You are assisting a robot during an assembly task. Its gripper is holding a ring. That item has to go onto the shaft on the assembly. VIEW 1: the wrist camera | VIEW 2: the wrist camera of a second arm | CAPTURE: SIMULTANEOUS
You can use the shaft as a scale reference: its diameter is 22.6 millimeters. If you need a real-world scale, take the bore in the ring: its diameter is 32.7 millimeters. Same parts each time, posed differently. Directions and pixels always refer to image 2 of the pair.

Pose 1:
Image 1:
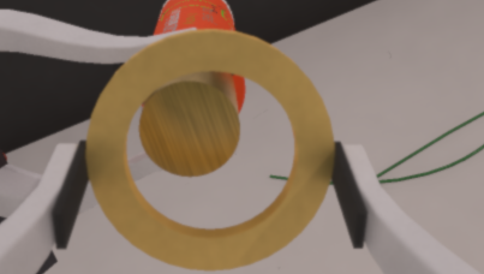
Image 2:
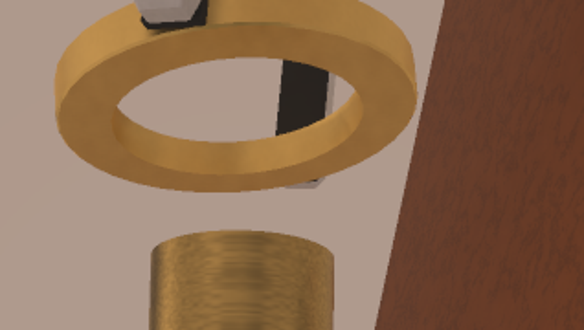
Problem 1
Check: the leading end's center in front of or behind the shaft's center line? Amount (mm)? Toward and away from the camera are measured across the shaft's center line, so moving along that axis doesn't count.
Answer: Behind, 5.2 mm

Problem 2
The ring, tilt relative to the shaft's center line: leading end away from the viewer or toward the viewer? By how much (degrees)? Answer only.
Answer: Toward, 2.2 degrees

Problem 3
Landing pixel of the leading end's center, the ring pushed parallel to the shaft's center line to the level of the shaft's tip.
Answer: (234, 271)

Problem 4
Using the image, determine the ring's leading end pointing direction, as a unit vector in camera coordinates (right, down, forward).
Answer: [0.07, 0.99, -0.16]

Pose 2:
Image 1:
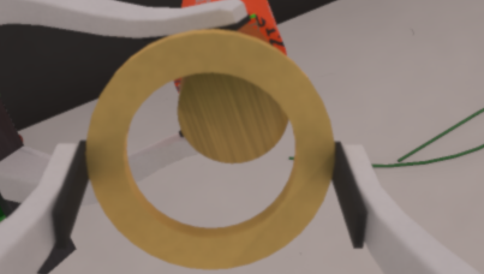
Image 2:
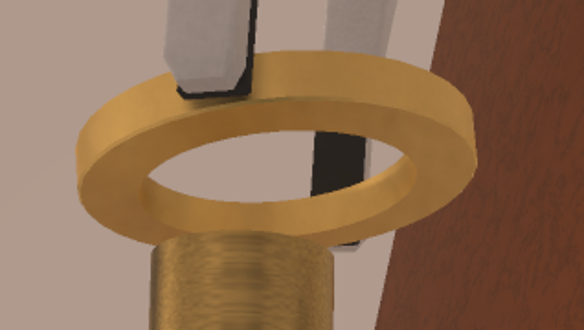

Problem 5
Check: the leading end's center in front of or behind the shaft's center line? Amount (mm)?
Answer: In front, 6.0 mm

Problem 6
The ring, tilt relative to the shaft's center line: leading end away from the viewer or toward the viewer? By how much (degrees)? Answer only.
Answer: Toward, 1.3 degrees

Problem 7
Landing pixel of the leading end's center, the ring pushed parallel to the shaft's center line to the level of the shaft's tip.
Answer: (276, 245)

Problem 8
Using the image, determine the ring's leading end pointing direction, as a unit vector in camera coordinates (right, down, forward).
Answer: [0.07, 0.99, -0.14]

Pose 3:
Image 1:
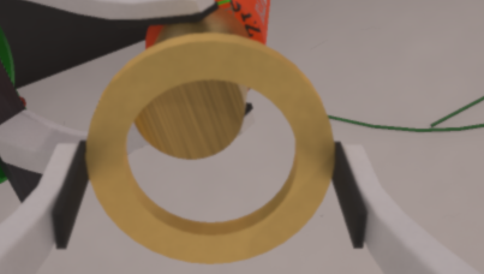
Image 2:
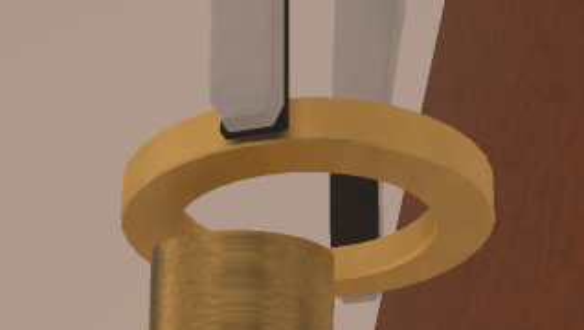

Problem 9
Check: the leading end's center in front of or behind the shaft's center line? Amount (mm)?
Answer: Behind, 3.0 mm

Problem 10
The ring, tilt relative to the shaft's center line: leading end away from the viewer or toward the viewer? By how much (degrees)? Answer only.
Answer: Toward, 6.2 degrees

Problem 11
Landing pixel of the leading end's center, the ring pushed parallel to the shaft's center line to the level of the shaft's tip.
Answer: (305, 267)

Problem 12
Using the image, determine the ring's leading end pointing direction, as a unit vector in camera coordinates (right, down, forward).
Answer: [-0.01, 0.97, -0.23]

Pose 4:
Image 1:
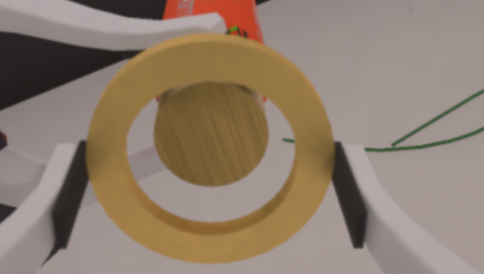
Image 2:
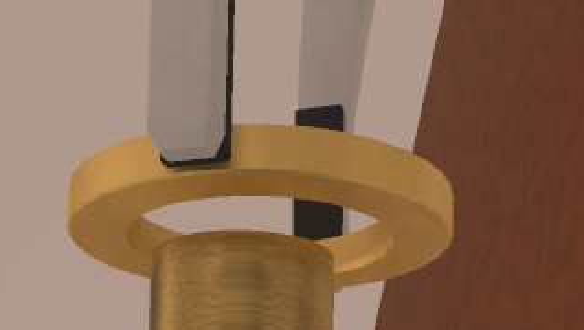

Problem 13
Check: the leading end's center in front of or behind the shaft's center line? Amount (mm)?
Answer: In front, 0.7 mm

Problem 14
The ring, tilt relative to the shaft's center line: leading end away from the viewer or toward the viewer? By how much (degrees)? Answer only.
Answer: Away, 0.1 degrees

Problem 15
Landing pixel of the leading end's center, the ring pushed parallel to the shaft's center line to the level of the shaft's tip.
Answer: (259, 258)

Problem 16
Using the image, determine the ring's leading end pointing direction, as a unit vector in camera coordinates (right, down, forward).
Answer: [-0.02, 0.99, -0.12]

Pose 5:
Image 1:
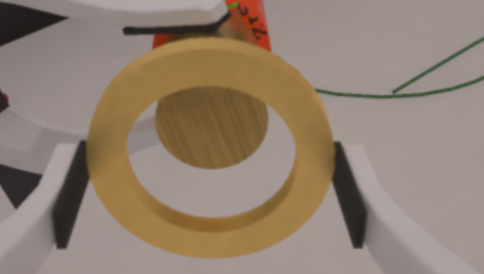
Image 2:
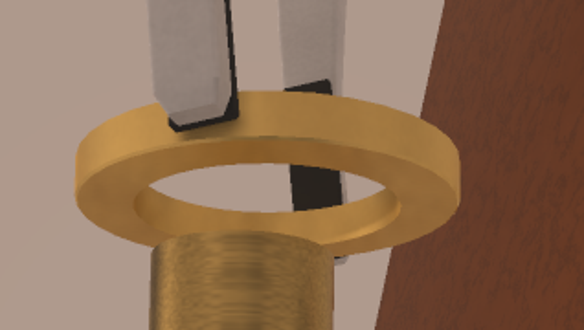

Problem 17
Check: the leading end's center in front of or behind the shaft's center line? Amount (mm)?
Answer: In front, 1.0 mm

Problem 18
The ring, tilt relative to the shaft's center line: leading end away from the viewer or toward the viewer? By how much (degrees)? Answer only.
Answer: Away, 1.5 degrees

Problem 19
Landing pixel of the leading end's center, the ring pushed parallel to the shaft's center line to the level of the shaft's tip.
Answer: (265, 257)

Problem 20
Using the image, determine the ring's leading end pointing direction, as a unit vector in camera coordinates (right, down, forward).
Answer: [-0.01, 1.00, -0.10]

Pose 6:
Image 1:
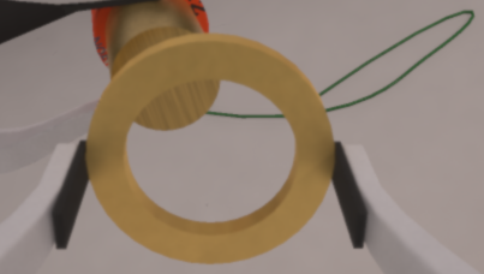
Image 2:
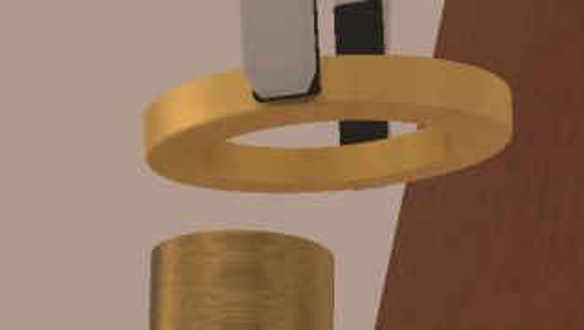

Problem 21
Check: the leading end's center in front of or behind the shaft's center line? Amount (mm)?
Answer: Behind, 4.3 mm

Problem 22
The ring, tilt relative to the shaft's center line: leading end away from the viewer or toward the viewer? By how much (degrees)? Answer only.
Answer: Away, 8.8 degrees

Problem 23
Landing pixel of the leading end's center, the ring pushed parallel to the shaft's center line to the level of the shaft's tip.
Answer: (325, 270)

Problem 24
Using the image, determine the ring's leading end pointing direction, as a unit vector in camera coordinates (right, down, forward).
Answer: [0.05, 1.00, 0.03]
